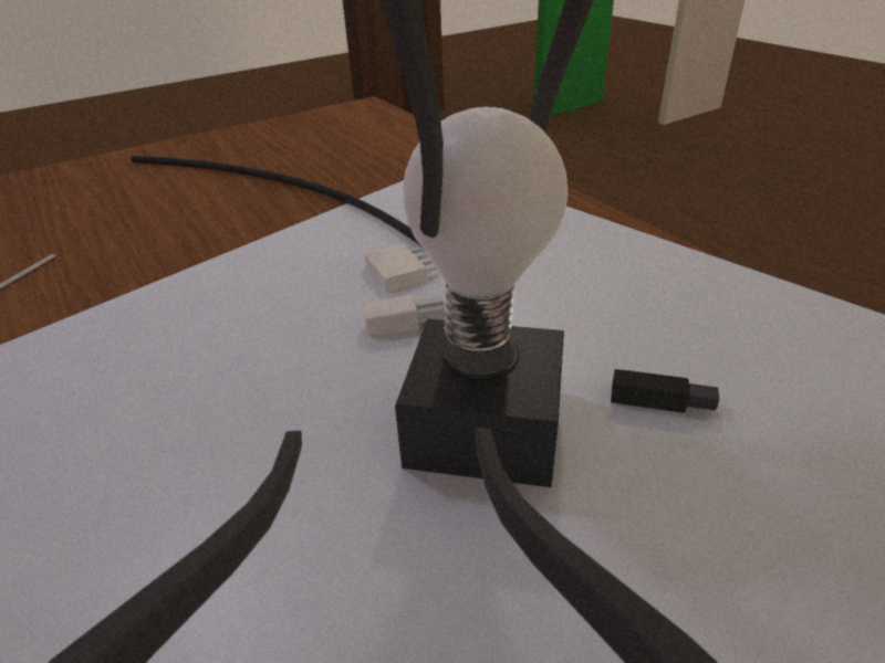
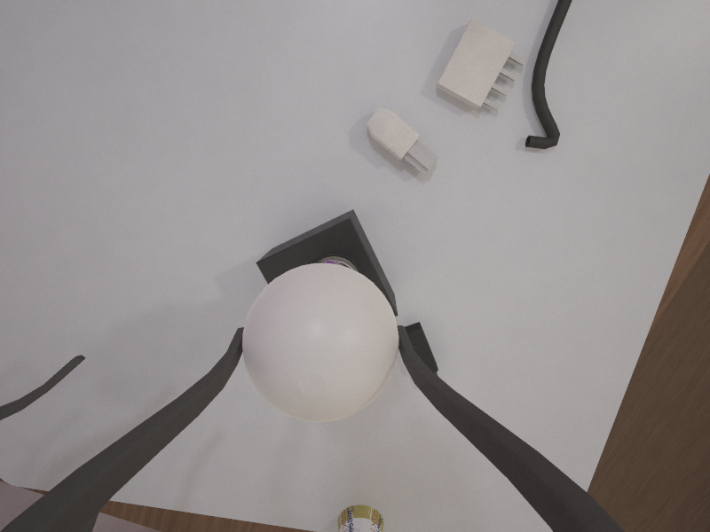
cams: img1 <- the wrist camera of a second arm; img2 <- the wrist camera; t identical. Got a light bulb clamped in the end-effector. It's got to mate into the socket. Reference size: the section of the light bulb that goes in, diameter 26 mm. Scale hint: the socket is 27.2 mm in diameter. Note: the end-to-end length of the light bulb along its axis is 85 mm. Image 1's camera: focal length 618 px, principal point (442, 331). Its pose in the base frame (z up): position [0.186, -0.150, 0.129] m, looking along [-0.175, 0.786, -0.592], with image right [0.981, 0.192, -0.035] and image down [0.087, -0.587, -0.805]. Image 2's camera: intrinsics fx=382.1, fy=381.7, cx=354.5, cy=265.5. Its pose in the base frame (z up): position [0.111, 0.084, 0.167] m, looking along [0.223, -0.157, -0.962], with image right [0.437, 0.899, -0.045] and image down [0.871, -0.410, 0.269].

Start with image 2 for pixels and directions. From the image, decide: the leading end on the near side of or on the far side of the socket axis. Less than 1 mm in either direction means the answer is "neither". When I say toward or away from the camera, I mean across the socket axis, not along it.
near side
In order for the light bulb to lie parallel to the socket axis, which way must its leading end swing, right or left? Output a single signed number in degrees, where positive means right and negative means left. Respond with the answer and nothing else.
2
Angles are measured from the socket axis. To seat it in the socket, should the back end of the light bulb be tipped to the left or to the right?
left
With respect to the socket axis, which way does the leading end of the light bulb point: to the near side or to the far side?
near side
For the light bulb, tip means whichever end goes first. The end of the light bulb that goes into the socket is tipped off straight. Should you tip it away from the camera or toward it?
away
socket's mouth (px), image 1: (480, 352)
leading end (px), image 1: (477, 334)
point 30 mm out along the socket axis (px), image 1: (480, 288)
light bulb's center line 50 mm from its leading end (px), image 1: (483, 216)
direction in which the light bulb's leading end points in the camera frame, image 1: [-0.01, 0.80, 0.60]
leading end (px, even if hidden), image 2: (334, 282)
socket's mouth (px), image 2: (334, 281)
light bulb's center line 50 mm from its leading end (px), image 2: (324, 328)
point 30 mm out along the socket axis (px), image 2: (328, 302)
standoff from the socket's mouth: 8.0 mm
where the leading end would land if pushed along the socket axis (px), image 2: (335, 278)
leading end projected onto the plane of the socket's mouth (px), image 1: (477, 350)
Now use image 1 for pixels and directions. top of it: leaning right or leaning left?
right
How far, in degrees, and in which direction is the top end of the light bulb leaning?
2° to the right
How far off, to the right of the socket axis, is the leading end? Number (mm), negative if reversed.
-1.3
